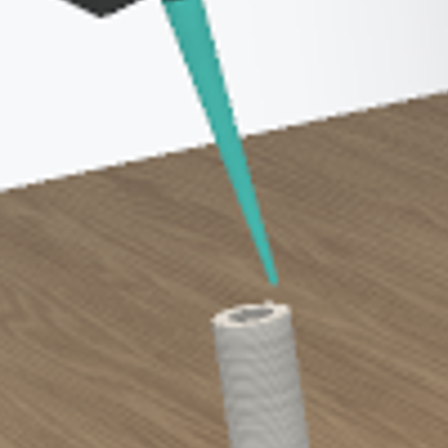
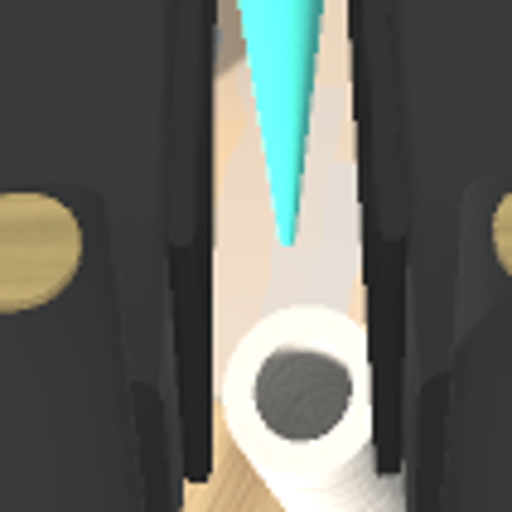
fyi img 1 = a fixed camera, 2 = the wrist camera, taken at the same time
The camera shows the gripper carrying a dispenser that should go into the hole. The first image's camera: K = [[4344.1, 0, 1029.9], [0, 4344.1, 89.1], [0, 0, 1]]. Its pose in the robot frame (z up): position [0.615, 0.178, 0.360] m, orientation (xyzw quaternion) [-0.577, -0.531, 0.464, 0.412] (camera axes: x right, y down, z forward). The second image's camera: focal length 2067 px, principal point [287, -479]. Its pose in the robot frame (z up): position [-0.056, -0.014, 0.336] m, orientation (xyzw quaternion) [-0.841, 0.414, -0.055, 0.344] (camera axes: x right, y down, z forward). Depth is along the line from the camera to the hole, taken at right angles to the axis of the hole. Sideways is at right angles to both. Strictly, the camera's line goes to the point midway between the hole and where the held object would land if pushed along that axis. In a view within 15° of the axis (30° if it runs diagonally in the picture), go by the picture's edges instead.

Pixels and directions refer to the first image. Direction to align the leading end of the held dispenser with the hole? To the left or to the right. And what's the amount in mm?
Left, 4 mm
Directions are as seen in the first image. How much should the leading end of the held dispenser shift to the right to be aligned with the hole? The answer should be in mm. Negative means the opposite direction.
-4
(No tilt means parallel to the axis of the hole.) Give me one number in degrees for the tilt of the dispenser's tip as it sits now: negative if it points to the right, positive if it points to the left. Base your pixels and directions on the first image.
-9°
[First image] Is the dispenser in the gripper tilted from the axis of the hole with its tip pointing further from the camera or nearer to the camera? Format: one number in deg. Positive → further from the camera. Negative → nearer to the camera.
5
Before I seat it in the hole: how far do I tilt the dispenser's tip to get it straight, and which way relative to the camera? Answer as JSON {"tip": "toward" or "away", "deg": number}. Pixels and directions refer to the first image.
{"tip": "toward", "deg": 5}
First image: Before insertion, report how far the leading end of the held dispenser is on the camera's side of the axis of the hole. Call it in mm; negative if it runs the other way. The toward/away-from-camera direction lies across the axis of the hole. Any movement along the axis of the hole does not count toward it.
8
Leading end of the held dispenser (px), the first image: [274, 283]
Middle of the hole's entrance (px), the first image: [250, 314]
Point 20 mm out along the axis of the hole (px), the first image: [233, 191]
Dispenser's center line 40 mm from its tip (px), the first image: [197, 47]
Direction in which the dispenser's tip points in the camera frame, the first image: [0.23, 0.91, 0.34]
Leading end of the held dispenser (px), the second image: [287, 237]
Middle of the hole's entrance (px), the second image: [303, 389]
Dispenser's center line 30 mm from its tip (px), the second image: [282, 61]
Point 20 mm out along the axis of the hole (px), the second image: [246, 296]
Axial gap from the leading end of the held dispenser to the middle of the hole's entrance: 6 mm
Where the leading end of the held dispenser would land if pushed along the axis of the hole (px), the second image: [303, 268]
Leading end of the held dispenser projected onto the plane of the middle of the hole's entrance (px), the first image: [280, 323]
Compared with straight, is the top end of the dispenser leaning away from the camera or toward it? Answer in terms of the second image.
Toward
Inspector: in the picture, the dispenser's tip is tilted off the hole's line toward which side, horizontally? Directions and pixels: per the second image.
Left
